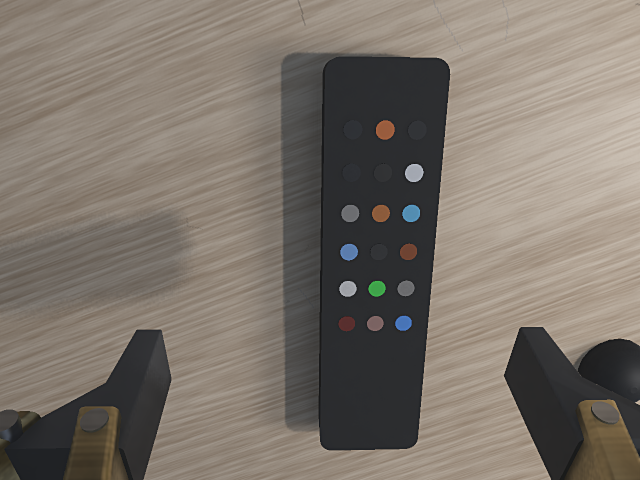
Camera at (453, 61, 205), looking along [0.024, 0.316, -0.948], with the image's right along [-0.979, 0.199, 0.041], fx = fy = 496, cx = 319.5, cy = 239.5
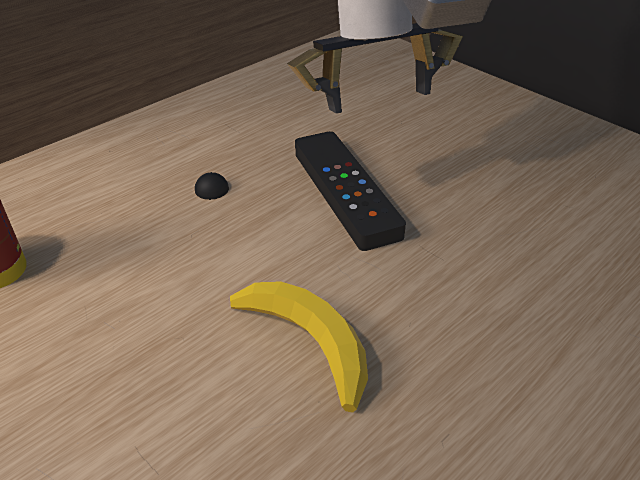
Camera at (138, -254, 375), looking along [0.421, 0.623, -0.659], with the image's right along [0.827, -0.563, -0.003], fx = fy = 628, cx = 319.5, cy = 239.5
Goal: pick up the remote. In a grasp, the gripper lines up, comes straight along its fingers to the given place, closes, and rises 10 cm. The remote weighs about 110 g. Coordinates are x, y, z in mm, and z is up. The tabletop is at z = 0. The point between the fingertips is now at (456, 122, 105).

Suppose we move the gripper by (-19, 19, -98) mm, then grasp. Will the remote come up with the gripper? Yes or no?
Yes

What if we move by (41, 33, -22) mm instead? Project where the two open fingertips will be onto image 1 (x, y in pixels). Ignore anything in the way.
(82, 441) and (353, 437)

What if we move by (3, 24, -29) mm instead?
(207, 375) and (469, 372)

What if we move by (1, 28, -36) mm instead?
(220, 371) and (469, 369)

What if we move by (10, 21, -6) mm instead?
(157, 421) and (467, 416)

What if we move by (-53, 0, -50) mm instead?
(368, 239) and (611, 239)

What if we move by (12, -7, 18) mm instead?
(71, 385) and (485, 381)
